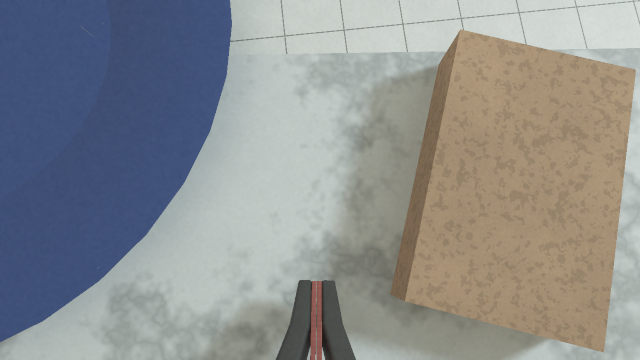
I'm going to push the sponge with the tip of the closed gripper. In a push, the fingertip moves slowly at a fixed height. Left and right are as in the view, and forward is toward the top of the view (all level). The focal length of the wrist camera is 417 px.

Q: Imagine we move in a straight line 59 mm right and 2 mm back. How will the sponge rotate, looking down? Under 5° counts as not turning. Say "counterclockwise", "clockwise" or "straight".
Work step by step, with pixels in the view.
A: The push goes from (316, 292) to (486, 299).
In the view, it goes mostly right.
The center of mass is at (508, 186).
The push's line passes below the center of mass.
Pushing right, below the center of mass, turns it counterclockwise.
Answer: counterclockwise
